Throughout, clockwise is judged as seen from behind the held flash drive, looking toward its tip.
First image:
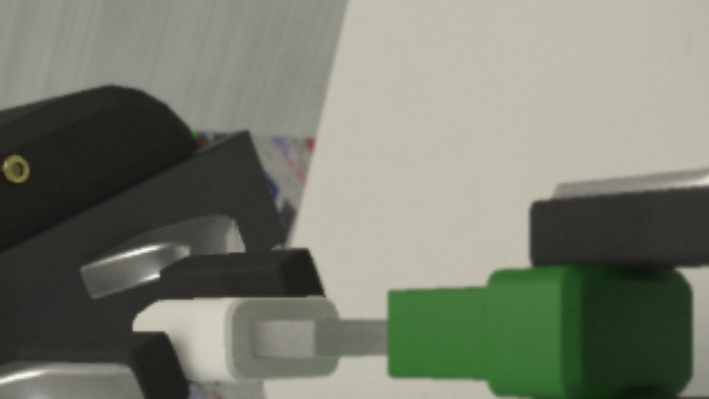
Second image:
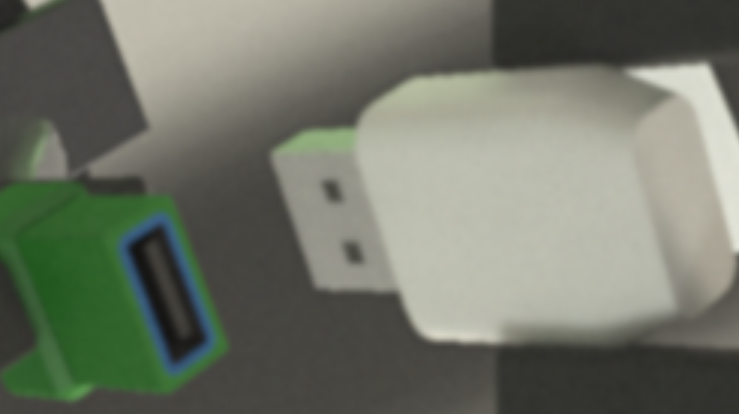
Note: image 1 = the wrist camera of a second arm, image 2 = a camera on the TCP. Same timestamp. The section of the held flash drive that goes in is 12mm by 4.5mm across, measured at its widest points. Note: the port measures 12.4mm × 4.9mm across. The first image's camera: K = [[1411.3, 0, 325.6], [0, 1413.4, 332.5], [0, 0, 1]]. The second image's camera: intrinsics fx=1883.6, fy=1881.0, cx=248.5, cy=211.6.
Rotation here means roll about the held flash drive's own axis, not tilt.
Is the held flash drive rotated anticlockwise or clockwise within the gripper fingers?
anticlockwise
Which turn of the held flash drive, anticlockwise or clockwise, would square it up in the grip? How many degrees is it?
clockwise, 25 degrees
